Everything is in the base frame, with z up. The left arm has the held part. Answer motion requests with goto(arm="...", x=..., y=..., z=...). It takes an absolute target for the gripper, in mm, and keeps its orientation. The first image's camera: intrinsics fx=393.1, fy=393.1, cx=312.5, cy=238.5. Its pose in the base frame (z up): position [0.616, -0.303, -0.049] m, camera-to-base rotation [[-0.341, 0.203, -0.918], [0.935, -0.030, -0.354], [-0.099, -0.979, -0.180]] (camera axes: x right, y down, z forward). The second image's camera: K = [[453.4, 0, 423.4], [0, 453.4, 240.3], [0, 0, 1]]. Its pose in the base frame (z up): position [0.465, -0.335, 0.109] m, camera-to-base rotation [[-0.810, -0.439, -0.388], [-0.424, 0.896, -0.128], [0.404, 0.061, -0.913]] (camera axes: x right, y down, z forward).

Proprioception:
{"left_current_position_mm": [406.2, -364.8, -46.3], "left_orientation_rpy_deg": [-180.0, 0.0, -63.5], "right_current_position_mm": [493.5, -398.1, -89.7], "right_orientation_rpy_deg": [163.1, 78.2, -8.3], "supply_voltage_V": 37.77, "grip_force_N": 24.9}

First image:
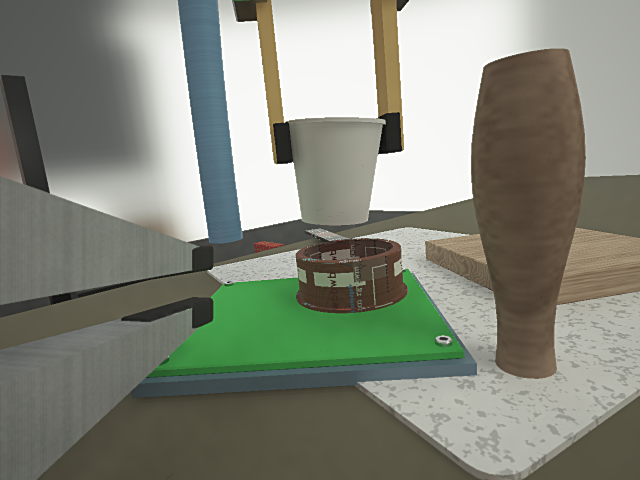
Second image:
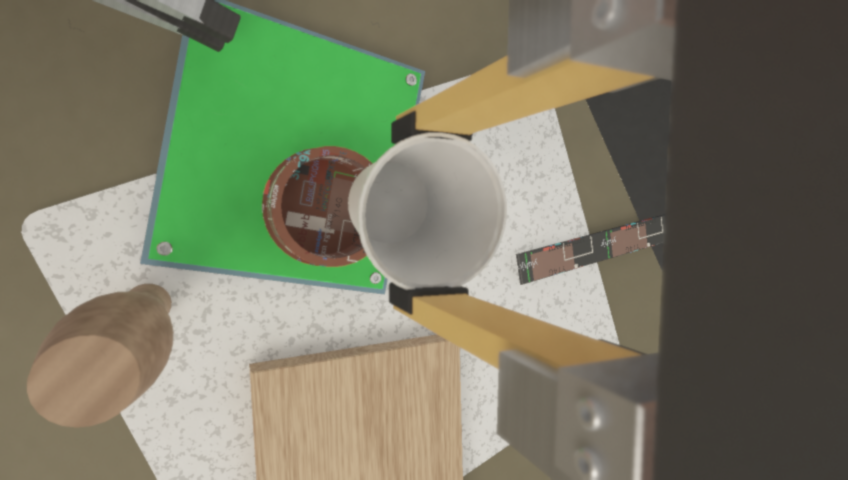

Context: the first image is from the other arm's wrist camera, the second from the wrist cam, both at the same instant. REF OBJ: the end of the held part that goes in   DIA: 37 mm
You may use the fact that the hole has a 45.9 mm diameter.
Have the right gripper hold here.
goto(arm="right", x=493.5, y=-398.1, z=-89.7)
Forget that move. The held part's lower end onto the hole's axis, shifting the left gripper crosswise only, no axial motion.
goto(arm="left", x=424.5, y=-353.4, z=-46.3)
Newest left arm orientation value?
[-180.0, 0.0, -63.5]
